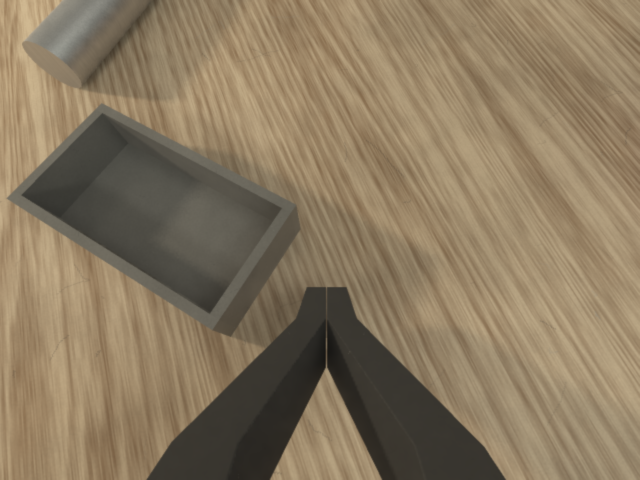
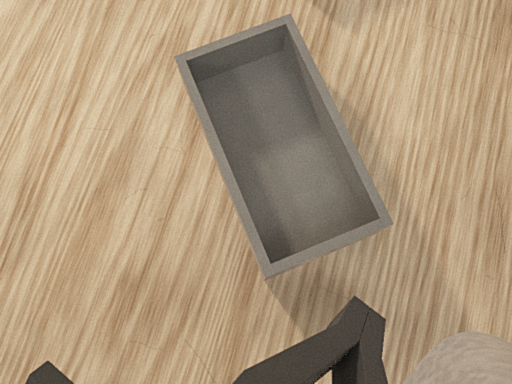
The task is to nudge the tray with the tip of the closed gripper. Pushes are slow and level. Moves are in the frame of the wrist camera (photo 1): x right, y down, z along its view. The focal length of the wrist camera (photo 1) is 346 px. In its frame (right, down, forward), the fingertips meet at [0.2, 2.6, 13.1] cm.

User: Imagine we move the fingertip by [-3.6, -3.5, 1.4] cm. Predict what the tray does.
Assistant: It slides, and turns counterclockwise by about 15° (seen from above).
